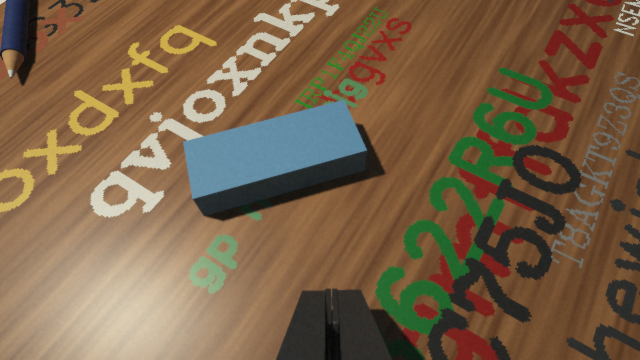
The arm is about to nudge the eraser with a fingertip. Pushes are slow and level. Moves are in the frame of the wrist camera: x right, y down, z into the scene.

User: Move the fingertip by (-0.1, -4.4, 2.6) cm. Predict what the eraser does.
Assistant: It slides, and turns counterclockwise by about 25° (seen from above).

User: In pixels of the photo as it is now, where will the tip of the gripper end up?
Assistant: (325, 151)

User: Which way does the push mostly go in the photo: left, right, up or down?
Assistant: up

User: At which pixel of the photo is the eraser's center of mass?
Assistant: (276, 156)

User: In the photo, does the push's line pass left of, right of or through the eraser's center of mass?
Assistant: Right of it
